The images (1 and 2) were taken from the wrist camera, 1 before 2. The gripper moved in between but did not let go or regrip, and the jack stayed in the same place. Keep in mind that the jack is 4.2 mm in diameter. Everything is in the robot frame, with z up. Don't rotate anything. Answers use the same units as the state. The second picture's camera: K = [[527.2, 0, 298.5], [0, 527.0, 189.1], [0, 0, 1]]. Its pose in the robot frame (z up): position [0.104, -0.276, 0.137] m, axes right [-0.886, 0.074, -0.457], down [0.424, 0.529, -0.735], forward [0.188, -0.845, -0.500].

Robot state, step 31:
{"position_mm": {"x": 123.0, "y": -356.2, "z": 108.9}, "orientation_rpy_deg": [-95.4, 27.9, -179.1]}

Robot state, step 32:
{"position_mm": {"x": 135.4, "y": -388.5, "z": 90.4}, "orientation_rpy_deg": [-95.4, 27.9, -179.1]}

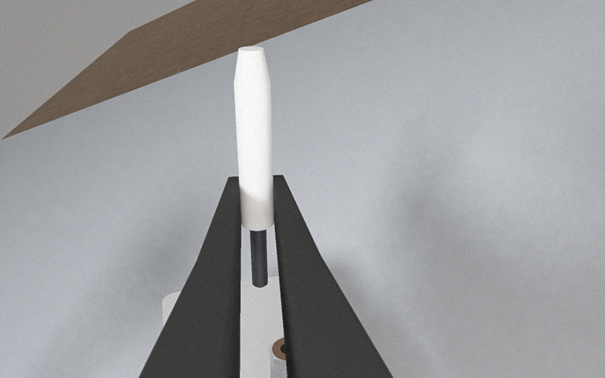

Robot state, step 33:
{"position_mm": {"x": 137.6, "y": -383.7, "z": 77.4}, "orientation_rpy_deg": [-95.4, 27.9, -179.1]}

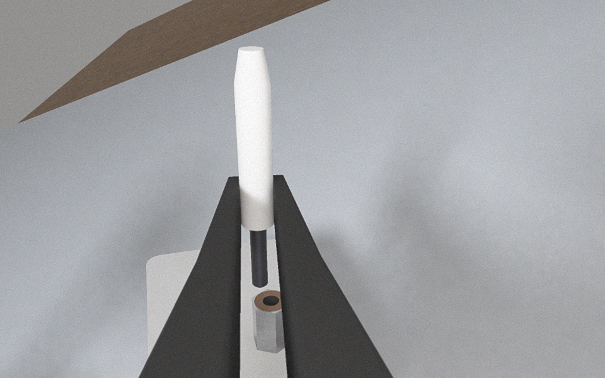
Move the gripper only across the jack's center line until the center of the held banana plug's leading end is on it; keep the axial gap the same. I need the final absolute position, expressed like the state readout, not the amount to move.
{"x": 135.3, "y": -382.7, "z": 76.3}
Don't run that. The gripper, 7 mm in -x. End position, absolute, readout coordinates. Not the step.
{"x": 130.6, "y": -383.7, "z": 77.4}
